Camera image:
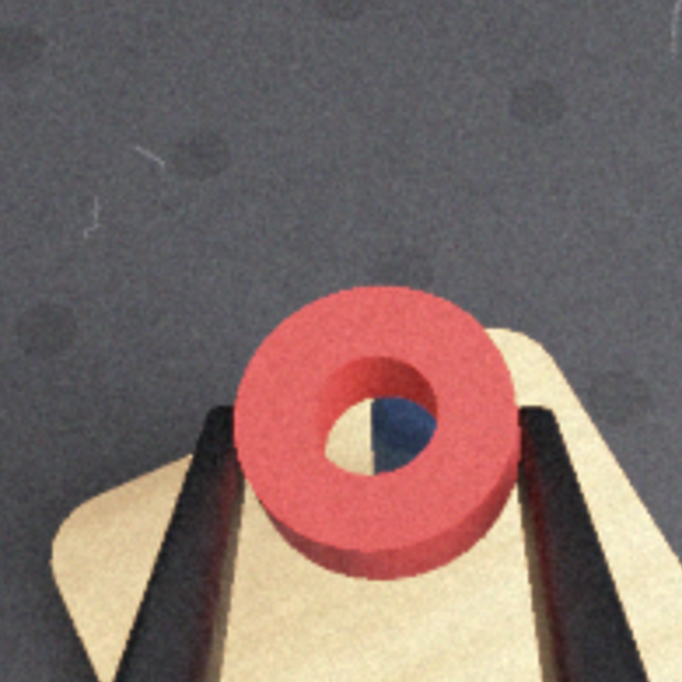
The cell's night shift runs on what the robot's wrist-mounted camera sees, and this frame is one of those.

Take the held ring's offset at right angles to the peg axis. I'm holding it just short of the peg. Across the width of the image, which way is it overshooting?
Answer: To the left.
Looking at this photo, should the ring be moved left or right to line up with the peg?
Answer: It should be moved right.
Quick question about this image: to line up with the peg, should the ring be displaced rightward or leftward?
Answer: It should be displaced rightward.
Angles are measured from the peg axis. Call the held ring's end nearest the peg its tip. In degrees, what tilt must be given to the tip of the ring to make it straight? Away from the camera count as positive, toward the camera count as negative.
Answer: -5.2°
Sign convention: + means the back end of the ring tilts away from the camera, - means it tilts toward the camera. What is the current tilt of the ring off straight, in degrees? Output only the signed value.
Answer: -5.2
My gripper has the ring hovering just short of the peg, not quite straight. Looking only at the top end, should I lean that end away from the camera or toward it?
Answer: Away from the camera.
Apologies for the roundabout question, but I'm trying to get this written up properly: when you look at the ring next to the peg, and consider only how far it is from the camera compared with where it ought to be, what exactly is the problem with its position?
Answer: It's too close to the camera
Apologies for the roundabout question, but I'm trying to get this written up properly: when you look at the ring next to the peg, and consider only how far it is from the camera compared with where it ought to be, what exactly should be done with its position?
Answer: Move it farther from the camera
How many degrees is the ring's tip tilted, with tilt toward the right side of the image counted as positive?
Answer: 5.4°
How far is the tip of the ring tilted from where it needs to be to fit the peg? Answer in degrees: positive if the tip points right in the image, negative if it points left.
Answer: +5.4°
